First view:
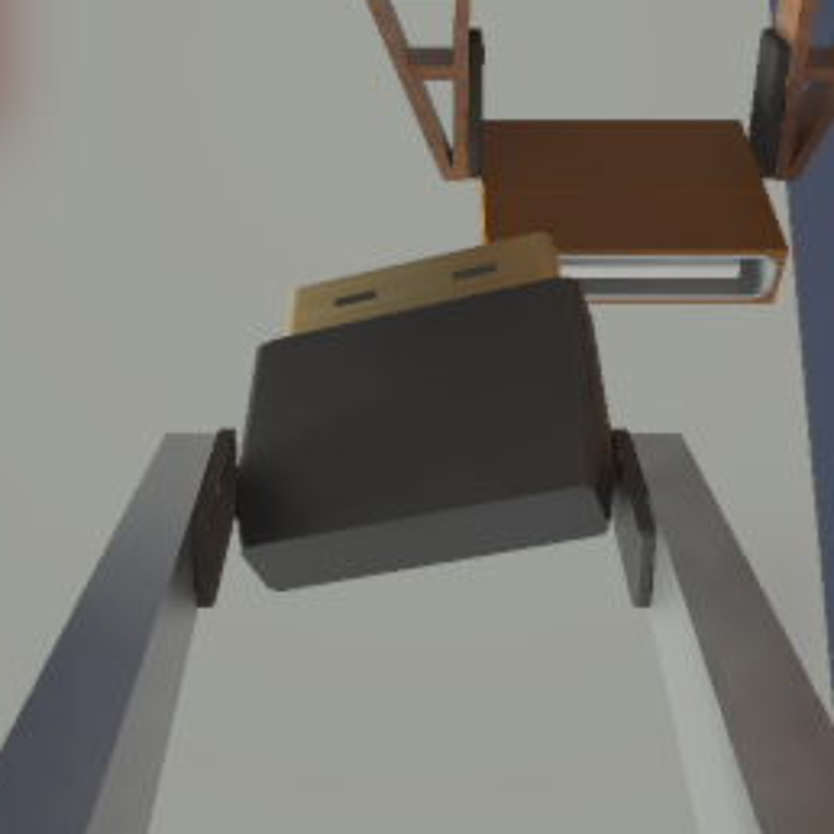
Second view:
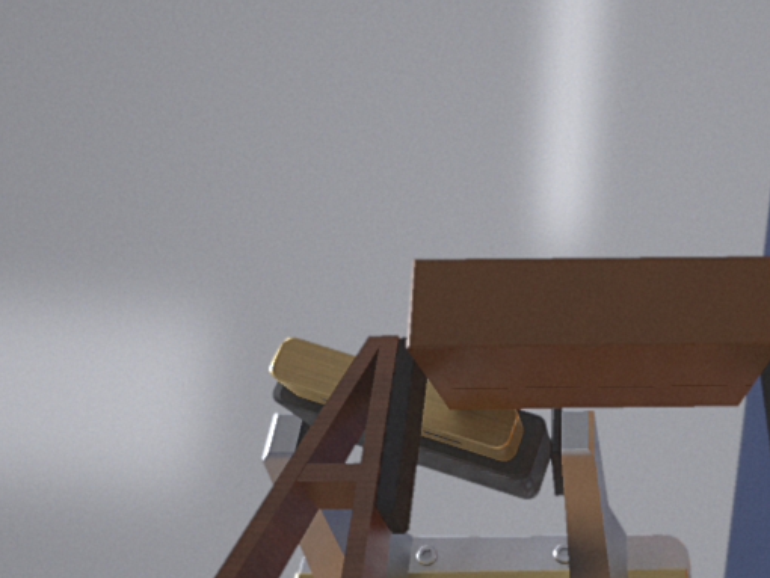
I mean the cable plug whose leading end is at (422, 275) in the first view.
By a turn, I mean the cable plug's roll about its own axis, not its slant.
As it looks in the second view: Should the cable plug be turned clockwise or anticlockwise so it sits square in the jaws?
anticlockwise

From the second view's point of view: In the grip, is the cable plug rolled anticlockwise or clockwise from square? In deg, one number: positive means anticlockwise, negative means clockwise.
-18.3
